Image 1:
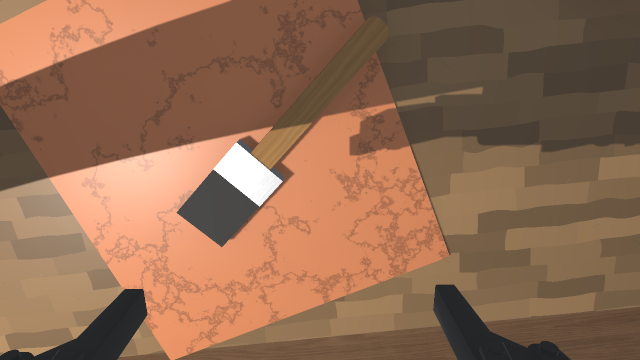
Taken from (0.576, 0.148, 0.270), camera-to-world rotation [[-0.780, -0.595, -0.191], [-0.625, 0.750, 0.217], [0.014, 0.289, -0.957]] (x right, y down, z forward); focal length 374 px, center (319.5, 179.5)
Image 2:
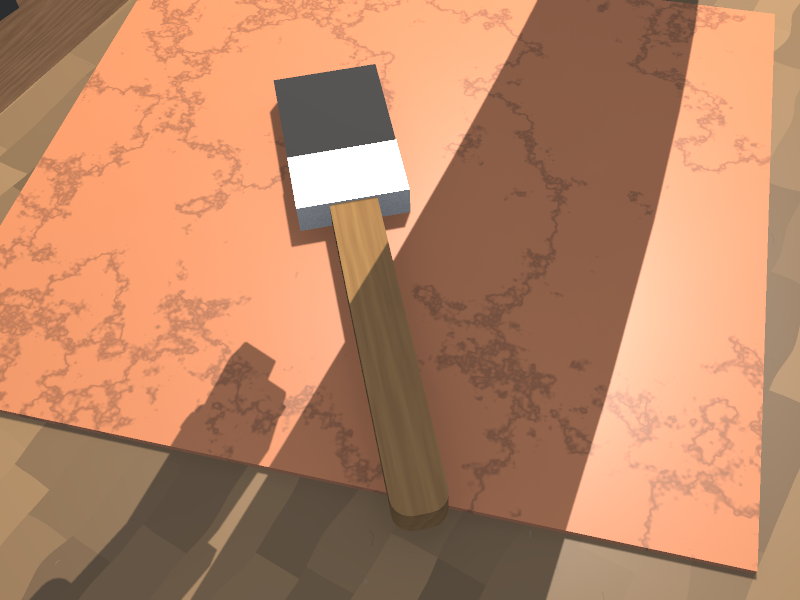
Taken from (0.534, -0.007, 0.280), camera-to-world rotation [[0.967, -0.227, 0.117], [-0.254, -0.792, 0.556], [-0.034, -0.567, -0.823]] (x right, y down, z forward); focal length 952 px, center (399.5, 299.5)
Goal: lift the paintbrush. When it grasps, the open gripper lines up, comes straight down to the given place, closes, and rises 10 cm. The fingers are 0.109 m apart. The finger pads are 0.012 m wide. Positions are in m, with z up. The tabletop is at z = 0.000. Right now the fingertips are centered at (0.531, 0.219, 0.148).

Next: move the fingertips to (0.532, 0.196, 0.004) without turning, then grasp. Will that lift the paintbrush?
No.

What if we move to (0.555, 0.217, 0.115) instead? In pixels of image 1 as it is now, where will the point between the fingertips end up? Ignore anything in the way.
(256, 224)

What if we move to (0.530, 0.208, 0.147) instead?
(311, 281)

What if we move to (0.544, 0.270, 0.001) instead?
(249, 222)

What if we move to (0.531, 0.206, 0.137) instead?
(312, 260)

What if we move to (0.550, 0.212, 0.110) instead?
(272, 219)

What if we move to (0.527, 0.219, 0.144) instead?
(298, 299)

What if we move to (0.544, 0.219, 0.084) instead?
(278, 215)

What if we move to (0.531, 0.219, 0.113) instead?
(295, 255)
